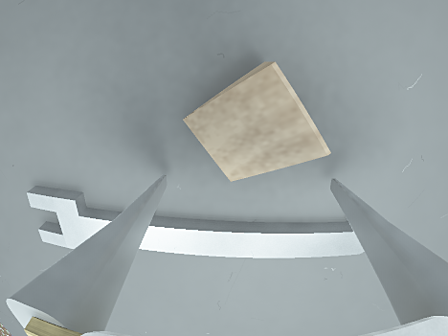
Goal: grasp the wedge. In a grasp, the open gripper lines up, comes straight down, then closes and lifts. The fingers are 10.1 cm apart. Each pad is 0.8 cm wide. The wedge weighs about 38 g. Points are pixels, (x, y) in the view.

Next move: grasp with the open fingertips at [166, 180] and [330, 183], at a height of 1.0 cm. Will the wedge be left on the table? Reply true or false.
true
